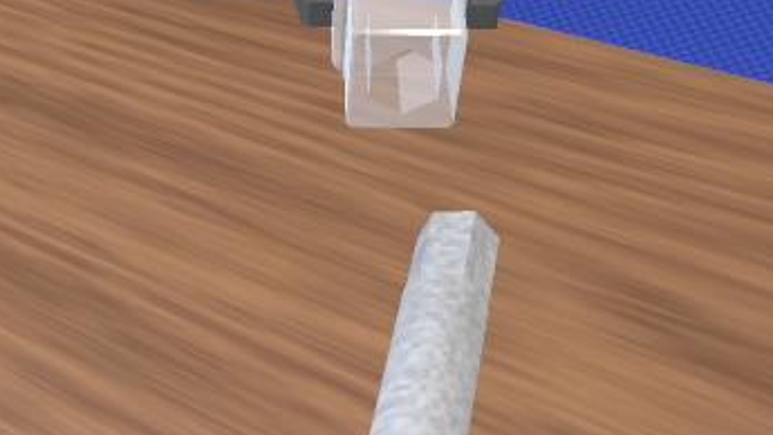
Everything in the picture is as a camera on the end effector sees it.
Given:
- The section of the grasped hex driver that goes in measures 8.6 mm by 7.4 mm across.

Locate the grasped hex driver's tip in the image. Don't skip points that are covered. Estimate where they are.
(458, 235)
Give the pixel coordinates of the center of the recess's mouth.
(404, 82)
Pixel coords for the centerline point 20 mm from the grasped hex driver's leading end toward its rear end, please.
(430, 376)
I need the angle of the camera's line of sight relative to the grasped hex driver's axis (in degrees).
42°
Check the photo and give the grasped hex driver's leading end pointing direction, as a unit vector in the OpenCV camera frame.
[0.27, -0.73, 0.63]
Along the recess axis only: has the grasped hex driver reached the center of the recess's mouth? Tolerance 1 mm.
no
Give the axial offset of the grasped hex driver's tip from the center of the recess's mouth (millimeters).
19.5 mm
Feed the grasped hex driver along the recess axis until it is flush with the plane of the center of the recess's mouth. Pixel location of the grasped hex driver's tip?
(444, 114)
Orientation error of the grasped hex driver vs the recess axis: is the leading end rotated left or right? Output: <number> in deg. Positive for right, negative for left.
12
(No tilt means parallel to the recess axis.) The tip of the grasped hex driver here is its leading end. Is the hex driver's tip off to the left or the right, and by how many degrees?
The right, 12°
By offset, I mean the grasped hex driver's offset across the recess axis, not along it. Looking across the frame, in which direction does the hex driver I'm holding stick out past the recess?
To the right.
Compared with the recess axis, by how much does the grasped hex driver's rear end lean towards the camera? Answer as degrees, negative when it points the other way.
5
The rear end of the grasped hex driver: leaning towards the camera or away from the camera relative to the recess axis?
towards
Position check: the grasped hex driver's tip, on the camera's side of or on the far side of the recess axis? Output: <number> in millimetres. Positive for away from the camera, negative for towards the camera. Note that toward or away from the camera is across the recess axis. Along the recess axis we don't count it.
5.4
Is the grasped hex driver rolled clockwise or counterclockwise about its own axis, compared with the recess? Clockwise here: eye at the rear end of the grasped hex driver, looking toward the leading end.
clockwise
